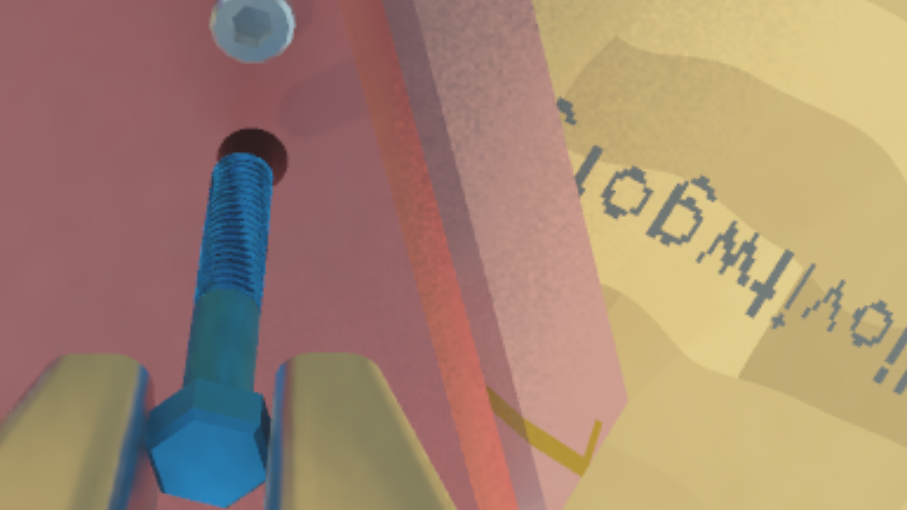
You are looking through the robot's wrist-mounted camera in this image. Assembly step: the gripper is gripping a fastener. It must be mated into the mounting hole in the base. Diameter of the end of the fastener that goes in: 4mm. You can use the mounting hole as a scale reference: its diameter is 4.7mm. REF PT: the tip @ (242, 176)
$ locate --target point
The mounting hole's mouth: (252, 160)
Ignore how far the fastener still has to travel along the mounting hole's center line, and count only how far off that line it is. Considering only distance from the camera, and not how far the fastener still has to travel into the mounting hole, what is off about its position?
It is too close to the camera
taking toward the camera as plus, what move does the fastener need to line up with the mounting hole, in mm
-1.0 mm
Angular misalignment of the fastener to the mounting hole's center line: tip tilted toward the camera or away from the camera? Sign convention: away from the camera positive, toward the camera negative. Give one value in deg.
-9
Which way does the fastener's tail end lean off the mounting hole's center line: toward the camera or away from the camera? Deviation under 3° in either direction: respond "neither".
Away
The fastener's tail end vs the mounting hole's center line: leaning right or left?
Right
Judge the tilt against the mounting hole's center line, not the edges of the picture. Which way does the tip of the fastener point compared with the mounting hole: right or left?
Left
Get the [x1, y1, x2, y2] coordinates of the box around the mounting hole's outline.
[216, 128, 287, 192]
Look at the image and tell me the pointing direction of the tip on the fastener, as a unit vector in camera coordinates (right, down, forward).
[0.00, -0.46, 0.89]
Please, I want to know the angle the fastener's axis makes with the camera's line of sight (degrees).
37°
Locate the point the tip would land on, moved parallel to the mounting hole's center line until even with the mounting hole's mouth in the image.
(247, 145)
